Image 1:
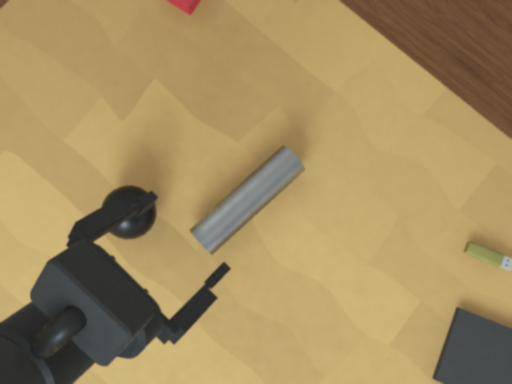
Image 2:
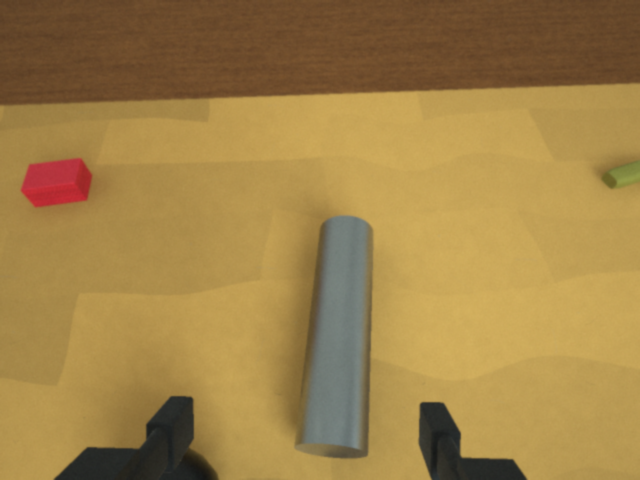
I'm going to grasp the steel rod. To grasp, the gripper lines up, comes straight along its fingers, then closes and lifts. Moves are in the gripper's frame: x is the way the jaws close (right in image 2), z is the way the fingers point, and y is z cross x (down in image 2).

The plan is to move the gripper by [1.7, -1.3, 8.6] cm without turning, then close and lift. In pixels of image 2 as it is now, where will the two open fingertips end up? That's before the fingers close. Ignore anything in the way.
[274, 321] and [419, 323]

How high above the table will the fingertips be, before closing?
1.5 cm

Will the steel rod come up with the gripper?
Yes.

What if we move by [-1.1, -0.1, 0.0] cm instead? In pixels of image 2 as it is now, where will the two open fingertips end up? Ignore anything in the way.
[164, 415] and [388, 421]

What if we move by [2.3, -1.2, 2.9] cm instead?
[268, 359] and [459, 363]

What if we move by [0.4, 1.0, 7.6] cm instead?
[248, 368] and [398, 371]

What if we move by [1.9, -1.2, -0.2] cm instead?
[243, 389] and [473, 394]

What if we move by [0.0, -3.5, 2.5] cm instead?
[212, 307] and [409, 310]

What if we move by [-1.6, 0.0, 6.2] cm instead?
[204, 357] and [364, 361]
